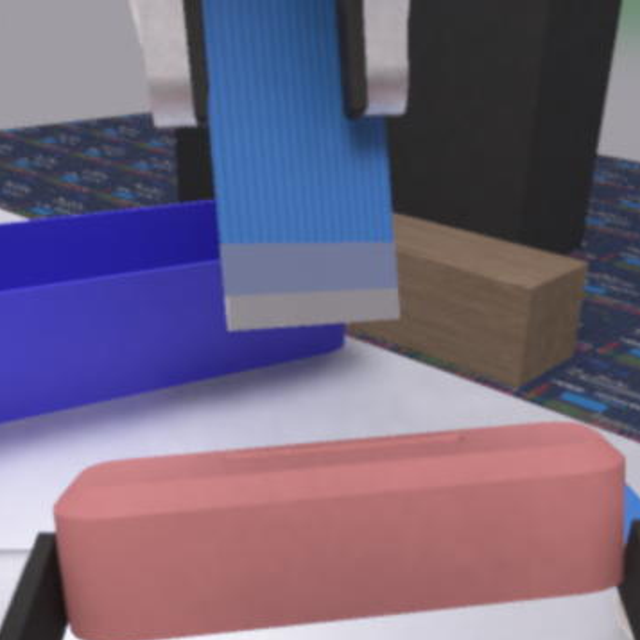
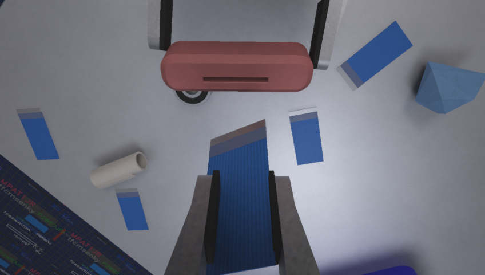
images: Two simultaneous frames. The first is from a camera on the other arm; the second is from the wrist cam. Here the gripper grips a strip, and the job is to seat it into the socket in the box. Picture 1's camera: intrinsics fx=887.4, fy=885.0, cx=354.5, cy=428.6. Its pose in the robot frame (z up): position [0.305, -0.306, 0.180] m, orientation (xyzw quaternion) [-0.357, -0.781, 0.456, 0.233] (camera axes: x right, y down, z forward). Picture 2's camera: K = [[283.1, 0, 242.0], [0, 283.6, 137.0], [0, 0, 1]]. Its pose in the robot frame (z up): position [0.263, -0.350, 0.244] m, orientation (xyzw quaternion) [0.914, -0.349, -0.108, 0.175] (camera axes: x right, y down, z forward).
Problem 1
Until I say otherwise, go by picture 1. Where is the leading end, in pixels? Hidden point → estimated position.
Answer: [319, 324]

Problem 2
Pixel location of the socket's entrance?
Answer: [345, 448]

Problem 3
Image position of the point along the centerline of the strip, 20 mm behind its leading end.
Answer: [305, 160]

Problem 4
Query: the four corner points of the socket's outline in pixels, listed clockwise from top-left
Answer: [227, 456], [458, 435], [462, 439], [226, 461]

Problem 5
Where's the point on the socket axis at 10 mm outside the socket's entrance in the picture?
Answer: [339, 358]

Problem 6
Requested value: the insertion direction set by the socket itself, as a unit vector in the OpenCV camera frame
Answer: [0.06, 0.97, 0.22]

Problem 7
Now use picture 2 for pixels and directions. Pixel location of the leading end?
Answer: [237, 130]

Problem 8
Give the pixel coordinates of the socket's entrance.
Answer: [235, 80]

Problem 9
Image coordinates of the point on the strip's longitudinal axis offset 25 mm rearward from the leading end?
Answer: [235, 181]

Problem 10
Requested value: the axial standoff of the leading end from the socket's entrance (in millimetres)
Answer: 12.2 mm

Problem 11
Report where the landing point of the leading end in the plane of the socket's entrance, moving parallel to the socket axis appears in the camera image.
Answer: [237, 113]

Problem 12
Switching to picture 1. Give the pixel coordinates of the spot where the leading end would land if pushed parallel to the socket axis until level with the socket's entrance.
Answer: [326, 419]

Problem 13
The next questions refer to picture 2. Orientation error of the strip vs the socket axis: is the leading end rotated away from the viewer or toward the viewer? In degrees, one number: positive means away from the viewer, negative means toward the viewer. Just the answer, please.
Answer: -7

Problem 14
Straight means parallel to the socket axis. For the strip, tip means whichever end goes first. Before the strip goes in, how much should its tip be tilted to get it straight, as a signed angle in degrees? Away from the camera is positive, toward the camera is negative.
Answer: +7°

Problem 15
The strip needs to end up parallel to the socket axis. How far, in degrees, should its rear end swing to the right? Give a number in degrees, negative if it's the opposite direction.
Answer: 0

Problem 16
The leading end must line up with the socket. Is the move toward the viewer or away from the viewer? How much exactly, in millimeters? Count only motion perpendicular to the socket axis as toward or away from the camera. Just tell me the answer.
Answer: toward, 16.0 mm

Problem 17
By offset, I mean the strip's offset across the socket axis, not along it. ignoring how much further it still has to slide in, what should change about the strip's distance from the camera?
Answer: make it closer

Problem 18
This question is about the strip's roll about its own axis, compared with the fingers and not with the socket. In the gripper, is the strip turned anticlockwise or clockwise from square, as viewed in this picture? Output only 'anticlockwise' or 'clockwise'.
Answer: anticlockwise

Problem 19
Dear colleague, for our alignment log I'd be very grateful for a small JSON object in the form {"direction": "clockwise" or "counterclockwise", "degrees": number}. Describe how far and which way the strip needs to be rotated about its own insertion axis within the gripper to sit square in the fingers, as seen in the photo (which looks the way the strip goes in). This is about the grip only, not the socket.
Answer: {"direction": "clockwise", "degrees": 29}

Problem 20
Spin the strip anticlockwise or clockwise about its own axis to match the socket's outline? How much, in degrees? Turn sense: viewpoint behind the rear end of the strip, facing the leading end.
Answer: clockwise, 29 deg

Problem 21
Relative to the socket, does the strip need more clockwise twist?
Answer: Yes.

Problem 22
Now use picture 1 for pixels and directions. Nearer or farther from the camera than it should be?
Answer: farther

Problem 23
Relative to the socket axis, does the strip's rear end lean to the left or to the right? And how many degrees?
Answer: left, 1 deg
